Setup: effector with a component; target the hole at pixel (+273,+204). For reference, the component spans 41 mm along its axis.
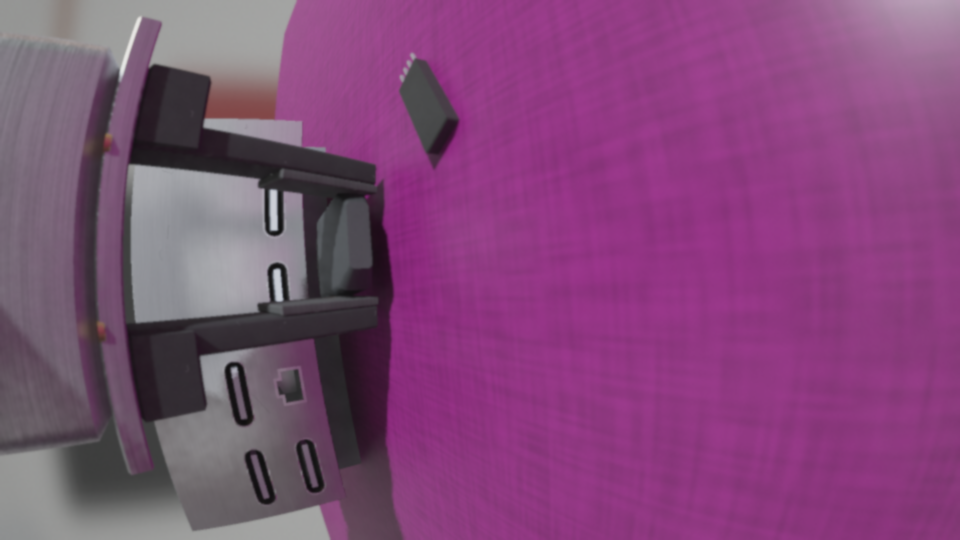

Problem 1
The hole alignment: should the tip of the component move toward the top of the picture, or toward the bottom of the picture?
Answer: Up

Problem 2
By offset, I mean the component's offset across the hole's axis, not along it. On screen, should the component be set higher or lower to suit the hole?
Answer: higher

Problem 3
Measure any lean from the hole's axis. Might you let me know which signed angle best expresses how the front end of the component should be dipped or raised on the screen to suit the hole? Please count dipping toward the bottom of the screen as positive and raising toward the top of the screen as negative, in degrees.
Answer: -5.6°

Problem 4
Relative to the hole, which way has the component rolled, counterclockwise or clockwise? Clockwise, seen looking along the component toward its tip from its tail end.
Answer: Clockwise

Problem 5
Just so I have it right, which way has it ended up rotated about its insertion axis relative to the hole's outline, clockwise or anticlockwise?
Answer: Clockwise

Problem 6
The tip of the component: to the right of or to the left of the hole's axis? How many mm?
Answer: Right, 21.7 mm

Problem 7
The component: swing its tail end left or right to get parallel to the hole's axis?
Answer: Right

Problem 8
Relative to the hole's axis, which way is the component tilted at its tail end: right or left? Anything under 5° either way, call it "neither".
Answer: neither

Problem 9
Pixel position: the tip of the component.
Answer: (326, 263)

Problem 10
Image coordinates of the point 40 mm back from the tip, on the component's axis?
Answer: (357, 235)

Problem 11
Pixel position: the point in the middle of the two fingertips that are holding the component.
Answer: (361, 246)

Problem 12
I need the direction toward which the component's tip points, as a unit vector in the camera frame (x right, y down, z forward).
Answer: [-0.57, 0.18, 0.80]

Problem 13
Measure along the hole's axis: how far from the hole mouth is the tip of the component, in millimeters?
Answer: 3.3 mm

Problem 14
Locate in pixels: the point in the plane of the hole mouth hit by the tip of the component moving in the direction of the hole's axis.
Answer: (324, 264)

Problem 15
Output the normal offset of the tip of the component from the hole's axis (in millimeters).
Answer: 30.2 mm

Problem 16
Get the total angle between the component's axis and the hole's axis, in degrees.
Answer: 5.9°
